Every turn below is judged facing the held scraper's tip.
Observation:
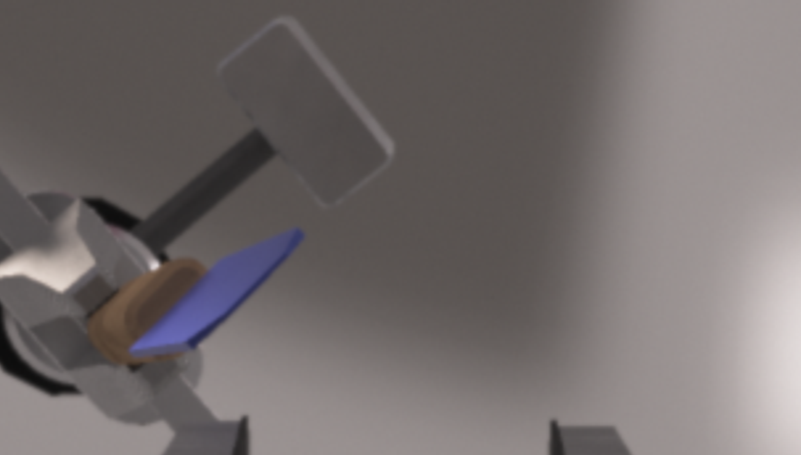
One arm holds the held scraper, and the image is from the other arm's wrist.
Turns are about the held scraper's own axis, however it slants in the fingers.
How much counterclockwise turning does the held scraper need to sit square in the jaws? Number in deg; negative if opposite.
-4
